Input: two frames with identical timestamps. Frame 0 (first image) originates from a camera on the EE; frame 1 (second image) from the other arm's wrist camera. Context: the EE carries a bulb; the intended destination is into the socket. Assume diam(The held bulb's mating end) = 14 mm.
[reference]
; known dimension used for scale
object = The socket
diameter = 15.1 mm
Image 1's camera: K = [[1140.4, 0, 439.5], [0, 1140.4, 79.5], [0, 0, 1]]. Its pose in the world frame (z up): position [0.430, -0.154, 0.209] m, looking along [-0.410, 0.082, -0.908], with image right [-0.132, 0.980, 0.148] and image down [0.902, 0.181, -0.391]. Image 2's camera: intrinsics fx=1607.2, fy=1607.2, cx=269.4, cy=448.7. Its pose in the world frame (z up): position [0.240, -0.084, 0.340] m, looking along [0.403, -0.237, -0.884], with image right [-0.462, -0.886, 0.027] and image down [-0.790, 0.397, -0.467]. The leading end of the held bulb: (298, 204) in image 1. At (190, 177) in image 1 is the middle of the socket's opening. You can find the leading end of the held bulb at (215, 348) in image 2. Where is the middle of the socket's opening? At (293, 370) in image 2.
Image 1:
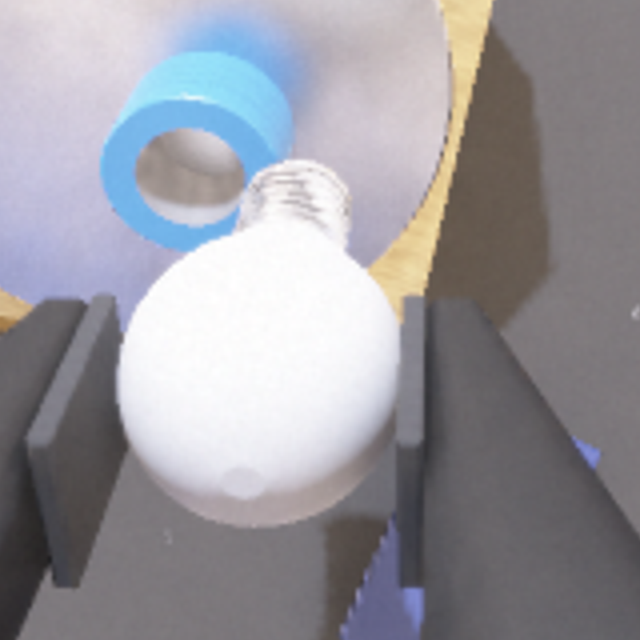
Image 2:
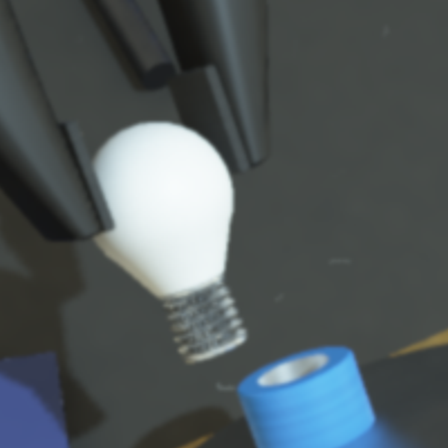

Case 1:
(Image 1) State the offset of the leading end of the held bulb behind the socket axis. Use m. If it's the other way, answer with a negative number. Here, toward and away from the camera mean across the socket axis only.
-0.0080
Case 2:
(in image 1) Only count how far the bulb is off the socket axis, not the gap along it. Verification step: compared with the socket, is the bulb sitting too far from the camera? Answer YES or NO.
NO
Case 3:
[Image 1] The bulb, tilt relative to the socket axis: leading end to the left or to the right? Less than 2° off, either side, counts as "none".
none
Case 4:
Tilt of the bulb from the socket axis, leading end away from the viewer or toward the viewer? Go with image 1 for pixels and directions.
Toward
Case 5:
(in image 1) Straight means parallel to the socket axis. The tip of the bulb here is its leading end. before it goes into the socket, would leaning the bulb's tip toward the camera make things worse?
yes
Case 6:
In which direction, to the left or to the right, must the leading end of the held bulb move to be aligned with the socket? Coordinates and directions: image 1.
Left
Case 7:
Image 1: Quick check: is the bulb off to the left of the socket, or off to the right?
It's off to the right.
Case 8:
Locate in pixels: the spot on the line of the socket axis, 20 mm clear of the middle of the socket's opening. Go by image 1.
(157, 260)
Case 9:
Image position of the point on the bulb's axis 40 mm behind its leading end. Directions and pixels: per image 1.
(251, 439)
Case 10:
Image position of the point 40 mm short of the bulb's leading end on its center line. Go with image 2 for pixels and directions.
(140, 155)
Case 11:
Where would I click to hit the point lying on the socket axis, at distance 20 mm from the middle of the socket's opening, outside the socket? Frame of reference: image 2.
(261, 278)
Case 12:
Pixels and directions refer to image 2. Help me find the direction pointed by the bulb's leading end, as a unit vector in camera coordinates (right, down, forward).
[0.35, 0.90, 0.25]
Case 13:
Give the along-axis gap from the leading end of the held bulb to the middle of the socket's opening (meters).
0.0118 m
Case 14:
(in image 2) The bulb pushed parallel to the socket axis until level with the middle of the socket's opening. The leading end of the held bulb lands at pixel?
(235, 403)
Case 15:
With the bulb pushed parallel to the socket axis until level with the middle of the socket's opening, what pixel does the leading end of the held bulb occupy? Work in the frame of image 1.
(308, 159)
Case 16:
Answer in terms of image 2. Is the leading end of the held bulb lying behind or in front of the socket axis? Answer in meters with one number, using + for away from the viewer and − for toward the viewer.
-0.0098
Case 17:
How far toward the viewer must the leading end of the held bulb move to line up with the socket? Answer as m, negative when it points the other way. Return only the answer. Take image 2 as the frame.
-0.0098
